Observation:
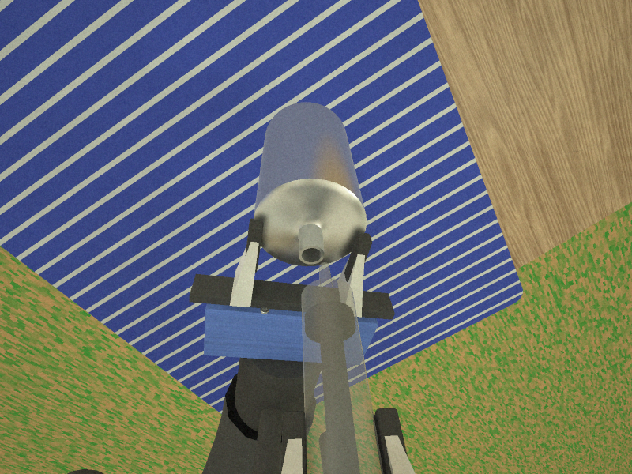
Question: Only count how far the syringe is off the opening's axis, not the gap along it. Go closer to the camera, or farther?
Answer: Closer.
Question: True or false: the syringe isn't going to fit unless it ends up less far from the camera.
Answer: True
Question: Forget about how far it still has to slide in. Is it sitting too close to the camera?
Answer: No
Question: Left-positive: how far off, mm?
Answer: -5 mm
